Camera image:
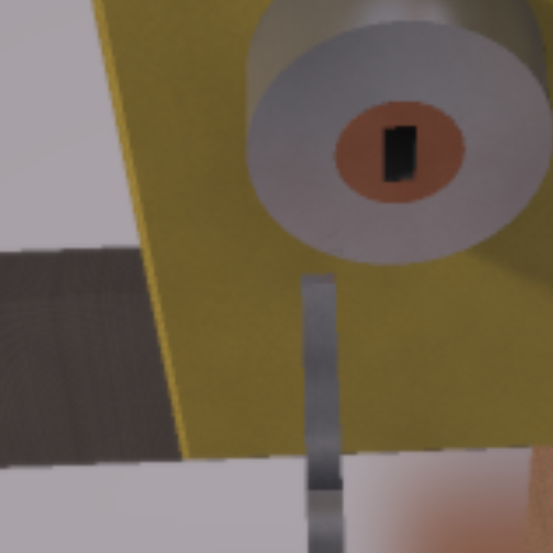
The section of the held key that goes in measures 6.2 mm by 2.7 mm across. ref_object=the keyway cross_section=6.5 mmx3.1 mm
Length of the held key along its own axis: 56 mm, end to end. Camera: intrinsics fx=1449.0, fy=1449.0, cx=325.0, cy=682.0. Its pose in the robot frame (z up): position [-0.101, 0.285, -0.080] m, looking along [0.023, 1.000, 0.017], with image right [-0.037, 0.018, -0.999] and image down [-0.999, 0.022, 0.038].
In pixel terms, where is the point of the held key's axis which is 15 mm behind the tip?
(322, 424)
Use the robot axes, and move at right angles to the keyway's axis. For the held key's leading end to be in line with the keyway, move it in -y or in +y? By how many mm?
+y, 4 mm
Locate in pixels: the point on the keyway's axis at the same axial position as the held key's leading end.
(410, 314)
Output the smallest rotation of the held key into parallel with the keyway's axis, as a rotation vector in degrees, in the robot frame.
[0, 0, 0]
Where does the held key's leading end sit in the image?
(318, 281)
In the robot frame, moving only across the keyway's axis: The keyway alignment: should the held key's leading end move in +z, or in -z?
-z
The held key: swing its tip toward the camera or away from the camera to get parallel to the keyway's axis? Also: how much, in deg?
0 degrees
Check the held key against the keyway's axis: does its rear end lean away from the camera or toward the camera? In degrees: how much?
0 degrees
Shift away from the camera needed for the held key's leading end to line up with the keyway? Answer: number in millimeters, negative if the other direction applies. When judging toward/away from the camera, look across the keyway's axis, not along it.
5
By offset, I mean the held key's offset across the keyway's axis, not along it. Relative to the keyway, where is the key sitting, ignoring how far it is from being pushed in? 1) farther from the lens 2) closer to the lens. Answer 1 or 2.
2
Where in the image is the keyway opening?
(399, 154)
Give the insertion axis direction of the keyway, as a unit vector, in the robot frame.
[0.90, 0.44, 0.00]
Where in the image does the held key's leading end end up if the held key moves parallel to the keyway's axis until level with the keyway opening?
(313, 119)
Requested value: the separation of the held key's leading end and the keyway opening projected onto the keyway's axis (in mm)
20 mm
